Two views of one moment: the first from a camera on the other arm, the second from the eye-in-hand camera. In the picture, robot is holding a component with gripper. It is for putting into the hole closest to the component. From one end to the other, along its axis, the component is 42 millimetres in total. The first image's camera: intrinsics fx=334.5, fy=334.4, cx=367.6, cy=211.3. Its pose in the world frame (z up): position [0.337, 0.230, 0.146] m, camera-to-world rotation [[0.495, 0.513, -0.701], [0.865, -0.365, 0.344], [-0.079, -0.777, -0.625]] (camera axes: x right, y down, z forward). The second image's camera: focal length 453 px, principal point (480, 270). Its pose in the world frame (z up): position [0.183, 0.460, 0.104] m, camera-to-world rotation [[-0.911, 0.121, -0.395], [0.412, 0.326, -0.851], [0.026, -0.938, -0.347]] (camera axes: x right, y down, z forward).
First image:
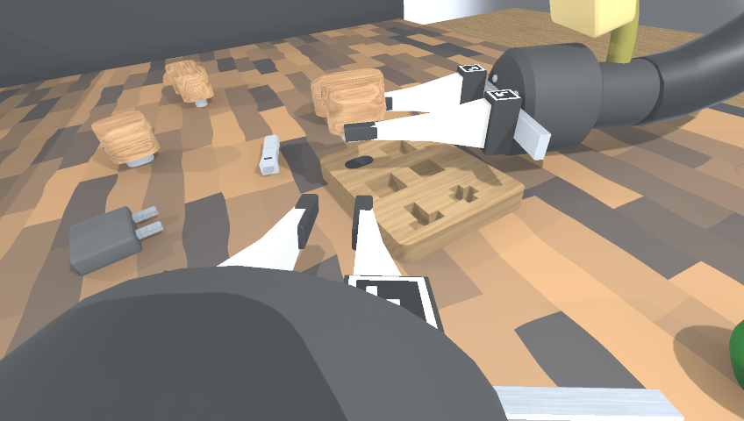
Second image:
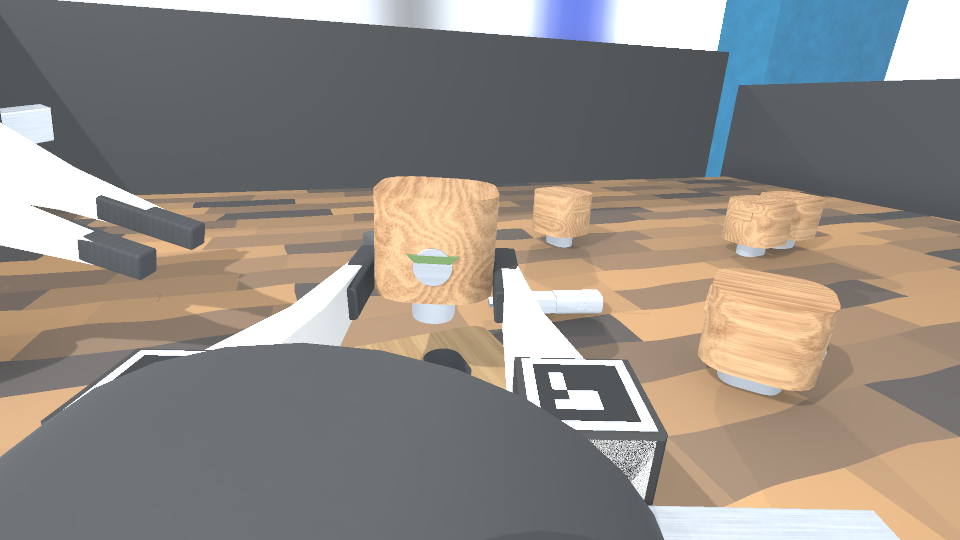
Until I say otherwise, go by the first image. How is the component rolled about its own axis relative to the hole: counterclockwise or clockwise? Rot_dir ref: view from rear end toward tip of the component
Clockwise
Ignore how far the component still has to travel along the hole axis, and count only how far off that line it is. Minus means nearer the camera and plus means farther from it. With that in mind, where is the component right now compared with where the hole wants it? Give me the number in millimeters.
-4.2 mm
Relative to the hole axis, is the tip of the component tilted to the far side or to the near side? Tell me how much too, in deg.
Near side, 2 degrees
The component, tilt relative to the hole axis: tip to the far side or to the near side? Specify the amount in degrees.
Near side, 2 degrees
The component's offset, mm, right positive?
1.8 mm
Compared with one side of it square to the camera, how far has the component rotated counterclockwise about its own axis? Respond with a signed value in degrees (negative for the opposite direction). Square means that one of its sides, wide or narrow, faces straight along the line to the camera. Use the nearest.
+3
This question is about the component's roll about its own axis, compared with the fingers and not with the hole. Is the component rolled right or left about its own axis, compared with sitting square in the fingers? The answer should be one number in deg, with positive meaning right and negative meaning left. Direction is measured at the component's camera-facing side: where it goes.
+2
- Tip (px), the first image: (359, 137)
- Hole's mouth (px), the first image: (359, 162)
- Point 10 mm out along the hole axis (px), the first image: (357, 150)
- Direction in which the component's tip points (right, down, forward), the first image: [0.10, 0.80, 0.59]
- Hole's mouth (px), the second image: (446, 364)
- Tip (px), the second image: (434, 309)
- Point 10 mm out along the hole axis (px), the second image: (446, 340)
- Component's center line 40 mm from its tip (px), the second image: (438, 192)
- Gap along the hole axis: 22.6 mm
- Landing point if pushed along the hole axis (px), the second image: (434, 366)
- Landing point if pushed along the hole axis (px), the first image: (361, 164)
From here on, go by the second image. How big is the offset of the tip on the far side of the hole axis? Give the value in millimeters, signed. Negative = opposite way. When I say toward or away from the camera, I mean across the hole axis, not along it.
-1.4
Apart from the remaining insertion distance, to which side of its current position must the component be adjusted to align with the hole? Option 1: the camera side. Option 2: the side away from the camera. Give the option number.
2
